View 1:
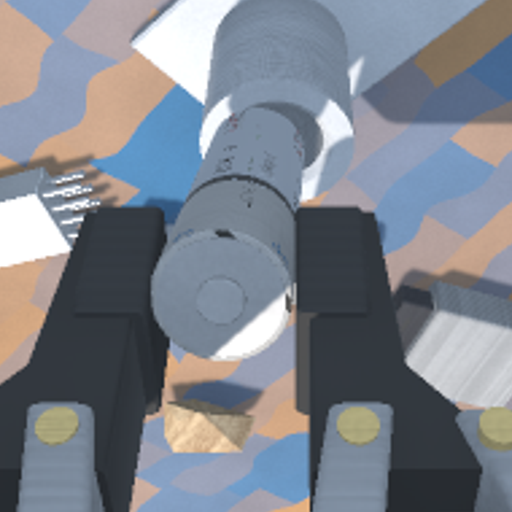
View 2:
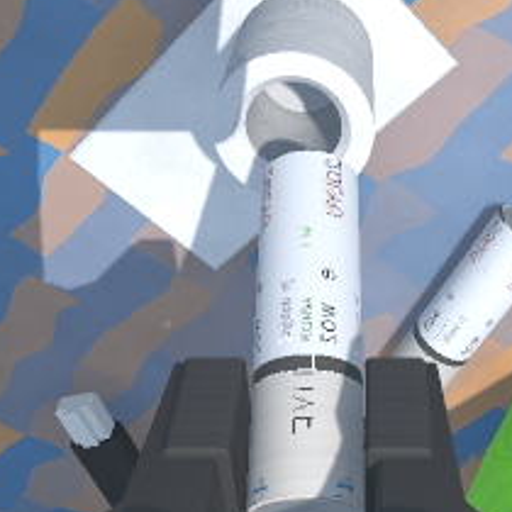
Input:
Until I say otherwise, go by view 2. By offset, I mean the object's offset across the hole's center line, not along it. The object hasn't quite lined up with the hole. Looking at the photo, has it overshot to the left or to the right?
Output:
It has overshot to the right.
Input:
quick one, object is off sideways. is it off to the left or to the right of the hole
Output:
to the right
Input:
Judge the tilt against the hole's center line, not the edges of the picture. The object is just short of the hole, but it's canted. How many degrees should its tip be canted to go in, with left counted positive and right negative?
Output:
-5°
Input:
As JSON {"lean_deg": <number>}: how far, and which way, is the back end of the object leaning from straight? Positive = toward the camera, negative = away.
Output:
{"lean_deg": -21}
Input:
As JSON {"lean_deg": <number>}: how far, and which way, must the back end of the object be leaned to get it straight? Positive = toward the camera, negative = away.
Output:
{"lean_deg": 21}
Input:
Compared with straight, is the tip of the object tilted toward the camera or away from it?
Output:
The tip is tilted 21° toward the camera.
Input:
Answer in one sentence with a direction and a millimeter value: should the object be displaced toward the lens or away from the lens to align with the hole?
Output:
It should be displaced 5.0 mm toward the lens.
